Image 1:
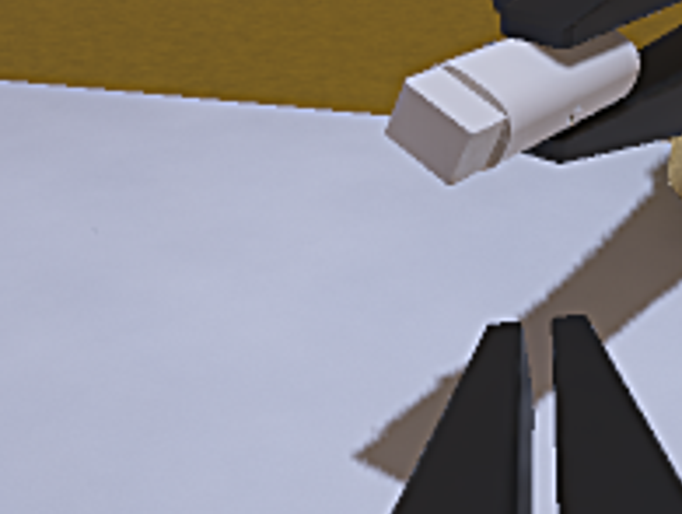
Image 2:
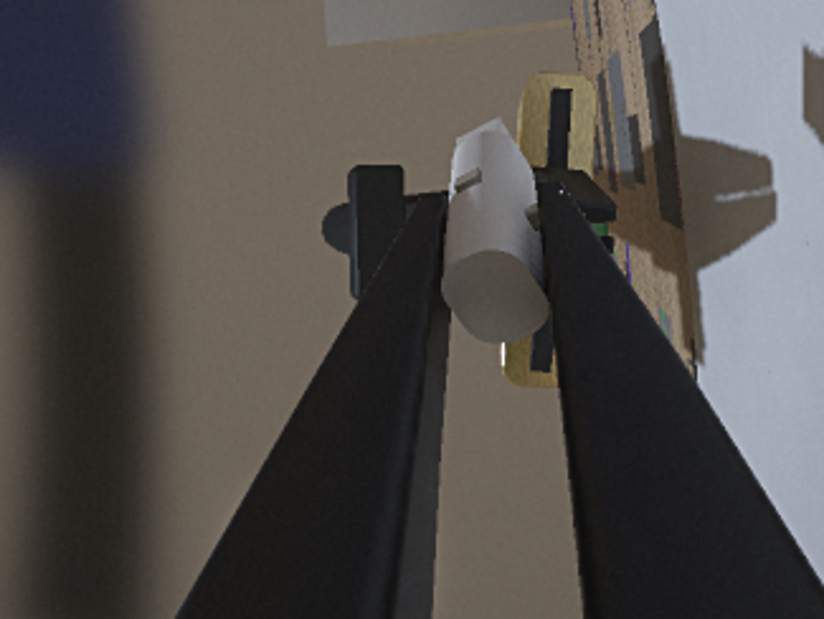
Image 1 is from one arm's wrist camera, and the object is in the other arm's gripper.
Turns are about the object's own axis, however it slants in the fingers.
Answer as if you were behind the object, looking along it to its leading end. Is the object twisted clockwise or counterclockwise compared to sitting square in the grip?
counterclockwise

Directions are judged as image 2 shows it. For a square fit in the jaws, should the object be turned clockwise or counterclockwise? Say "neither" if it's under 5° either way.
clockwise
